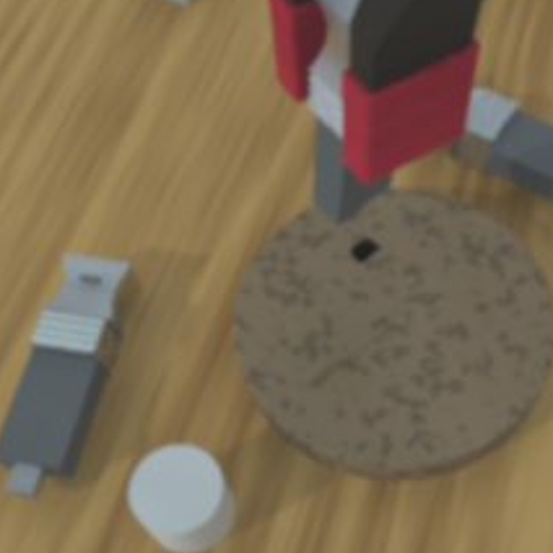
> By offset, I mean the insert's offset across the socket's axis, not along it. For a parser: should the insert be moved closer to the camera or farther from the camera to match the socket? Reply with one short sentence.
It should be moved farther from the camera.
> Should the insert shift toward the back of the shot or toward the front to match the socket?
Toward the back
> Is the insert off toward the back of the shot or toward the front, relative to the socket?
Toward the front
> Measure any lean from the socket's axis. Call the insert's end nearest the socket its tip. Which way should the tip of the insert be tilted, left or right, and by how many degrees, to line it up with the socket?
Right, 5 degrees
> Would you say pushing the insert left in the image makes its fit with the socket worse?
Yes
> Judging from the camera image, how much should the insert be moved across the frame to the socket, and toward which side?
4 mm toward the right
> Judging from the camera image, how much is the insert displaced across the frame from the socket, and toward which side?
4 mm toward the left
